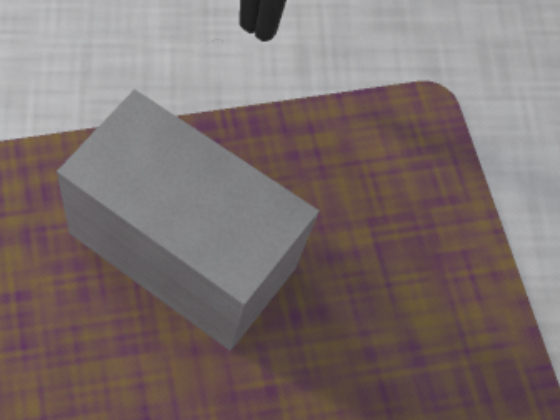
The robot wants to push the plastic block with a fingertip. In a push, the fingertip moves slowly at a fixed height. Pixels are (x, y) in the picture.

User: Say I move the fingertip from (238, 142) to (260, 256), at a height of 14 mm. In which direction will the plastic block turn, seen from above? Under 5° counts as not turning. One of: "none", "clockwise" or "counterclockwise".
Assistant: clockwise
